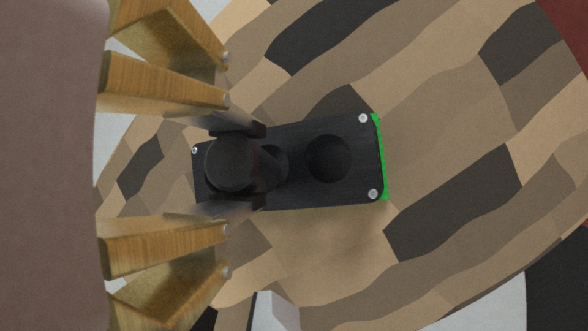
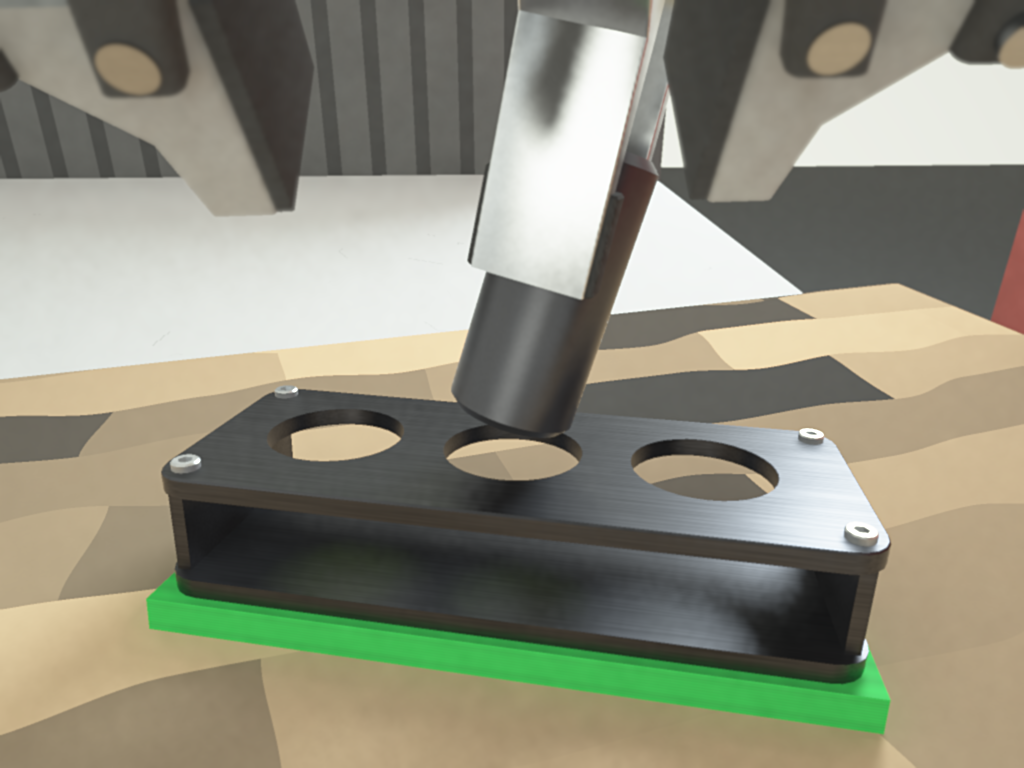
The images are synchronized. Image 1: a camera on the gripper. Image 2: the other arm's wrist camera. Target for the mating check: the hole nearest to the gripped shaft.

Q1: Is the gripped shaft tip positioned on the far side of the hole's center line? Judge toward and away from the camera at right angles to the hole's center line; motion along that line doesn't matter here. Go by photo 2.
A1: No
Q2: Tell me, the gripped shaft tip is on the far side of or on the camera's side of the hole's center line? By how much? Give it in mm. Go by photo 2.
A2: 4 mm to the camera's side
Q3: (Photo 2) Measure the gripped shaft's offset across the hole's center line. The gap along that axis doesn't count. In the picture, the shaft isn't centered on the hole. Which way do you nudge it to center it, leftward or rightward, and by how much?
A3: Rightward, 1 mm
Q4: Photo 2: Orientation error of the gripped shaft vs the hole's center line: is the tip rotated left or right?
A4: Left
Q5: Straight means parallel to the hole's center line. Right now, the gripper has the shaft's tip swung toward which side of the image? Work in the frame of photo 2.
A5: Left
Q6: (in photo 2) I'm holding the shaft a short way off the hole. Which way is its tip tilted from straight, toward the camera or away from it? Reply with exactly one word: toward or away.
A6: toward
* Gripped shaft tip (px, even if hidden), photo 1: (261, 173)
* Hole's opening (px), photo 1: (268, 167)
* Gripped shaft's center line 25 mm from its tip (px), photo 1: (249, 169)
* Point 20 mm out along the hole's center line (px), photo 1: (252, 167)
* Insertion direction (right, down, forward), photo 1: [0.37, 0.00, 0.93]
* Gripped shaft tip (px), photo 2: (508, 414)
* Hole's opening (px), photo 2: (512, 449)
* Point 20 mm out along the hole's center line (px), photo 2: (515, 362)
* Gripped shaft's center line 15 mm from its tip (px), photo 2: (530, 347)
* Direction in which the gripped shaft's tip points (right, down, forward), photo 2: [-0.30, 0.92, 0.26]
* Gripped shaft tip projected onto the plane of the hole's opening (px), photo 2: (507, 456)
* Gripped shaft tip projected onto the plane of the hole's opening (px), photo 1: (268, 173)
